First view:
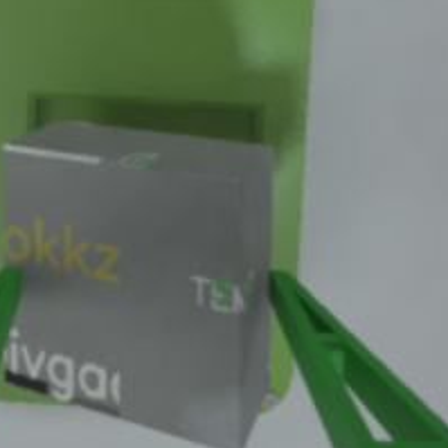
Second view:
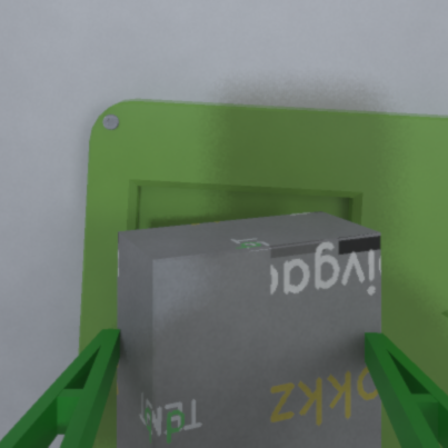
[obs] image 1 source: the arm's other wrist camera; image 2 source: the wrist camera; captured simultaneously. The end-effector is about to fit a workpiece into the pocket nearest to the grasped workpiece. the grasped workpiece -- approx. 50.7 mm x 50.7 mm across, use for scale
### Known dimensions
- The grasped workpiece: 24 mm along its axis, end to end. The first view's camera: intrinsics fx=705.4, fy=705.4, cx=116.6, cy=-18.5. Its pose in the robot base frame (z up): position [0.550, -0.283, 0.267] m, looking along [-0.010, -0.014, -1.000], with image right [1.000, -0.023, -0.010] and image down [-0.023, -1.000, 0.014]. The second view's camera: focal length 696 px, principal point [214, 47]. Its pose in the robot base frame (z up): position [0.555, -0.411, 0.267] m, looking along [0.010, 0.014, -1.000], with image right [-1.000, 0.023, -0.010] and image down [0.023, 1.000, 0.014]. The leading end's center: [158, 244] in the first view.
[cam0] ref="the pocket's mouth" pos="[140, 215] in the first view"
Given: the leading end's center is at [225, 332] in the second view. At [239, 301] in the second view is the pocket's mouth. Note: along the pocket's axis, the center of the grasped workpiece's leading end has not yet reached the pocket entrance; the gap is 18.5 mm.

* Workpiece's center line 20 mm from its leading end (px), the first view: [121, 282]
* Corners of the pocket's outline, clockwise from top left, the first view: [35, 99], [256, 111], [244, 331], [24, 318]
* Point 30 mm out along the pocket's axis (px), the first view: [143, 265]
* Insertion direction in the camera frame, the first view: [0.01, -0.01, 1.00]
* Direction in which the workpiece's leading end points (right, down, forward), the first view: [0.43, -0.04, 0.90]
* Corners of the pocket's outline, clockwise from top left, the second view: [136, 187], [354, 199], [342, 416], [125, 403]
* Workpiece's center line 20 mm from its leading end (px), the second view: [267, 368]
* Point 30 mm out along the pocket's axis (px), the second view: [243, 356]
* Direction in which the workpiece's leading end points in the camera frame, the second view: [-0.41, 0.02, 0.91]
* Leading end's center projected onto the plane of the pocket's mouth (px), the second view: [224, 301]
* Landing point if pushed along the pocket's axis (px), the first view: [155, 215]
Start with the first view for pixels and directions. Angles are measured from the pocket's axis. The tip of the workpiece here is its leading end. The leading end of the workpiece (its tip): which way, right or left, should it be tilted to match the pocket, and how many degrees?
Left, 25°
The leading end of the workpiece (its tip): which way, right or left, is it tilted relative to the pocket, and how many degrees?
Right, 25°
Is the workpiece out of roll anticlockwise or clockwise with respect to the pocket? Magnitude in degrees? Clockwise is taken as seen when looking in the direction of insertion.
Anticlockwise, 3 degrees
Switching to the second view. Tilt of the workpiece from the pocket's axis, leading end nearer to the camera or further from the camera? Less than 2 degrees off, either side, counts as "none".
none
